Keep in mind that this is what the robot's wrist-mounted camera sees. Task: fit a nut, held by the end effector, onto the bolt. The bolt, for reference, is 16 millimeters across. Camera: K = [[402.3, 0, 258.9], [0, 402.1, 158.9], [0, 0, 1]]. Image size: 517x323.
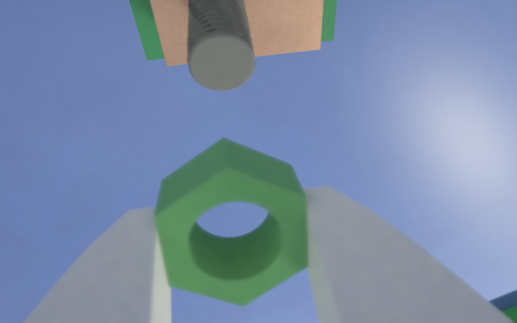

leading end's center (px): [231, 203]
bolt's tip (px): [221, 65]
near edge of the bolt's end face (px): [219, 36]
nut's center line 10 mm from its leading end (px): [234, 231]
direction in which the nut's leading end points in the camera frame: [-0.12, -0.41, 0.90]
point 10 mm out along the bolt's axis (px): [224, 91]
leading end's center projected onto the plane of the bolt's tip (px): [223, 113]
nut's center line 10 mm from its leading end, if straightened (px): [234, 245]

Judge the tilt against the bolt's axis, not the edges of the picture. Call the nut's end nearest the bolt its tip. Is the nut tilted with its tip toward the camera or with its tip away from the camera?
It's tilted 21° with its tip away from the camera.

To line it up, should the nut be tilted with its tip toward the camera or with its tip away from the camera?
Tilt it 21° with its tip toward the camera.

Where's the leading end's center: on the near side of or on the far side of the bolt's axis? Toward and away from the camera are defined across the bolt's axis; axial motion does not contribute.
far side

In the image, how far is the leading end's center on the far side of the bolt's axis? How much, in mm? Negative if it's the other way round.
14
